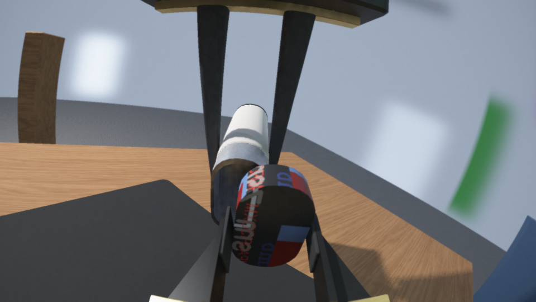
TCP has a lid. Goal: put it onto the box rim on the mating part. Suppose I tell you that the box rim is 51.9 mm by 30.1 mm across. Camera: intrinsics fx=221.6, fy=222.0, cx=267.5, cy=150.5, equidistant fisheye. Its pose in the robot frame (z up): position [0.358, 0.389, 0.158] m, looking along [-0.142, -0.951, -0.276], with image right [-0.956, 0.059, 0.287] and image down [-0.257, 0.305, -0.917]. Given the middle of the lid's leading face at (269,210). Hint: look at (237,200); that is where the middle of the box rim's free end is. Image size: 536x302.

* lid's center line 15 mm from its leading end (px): (270,230)
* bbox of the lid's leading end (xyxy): [234, 163, 308, 243]
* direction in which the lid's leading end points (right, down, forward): [-0.03, -0.44, 0.90]
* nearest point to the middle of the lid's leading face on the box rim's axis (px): (236,205)
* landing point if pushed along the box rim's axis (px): (269,204)
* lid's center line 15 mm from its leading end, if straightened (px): (270,230)
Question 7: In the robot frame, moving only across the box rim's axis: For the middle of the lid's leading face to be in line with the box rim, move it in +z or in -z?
-z
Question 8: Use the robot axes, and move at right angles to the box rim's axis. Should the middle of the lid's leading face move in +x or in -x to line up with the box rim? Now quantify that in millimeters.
+x, 17.6 mm
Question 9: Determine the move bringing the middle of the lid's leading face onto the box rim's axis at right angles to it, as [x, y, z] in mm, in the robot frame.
[17.6, -0.3, -1.8]
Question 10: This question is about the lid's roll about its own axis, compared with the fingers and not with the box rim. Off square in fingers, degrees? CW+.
+11°
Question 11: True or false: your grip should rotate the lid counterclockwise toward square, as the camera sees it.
True
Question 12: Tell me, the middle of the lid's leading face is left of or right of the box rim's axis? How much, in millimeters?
right, 17.6 mm
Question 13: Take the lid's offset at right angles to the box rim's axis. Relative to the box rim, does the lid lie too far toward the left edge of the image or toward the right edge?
It lies too far toward the right edge.
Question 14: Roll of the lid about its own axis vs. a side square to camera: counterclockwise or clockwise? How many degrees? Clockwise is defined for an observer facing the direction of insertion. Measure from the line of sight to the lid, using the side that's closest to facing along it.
clockwise, 13 degrees
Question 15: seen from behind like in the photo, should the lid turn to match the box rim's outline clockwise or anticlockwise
anticlockwise
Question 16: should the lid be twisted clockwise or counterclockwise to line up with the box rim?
counterclockwise
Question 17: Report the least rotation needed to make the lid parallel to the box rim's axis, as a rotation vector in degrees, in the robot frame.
[0, 0, -1]
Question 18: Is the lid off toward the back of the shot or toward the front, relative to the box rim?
Toward the back
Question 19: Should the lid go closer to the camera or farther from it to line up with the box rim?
Closer
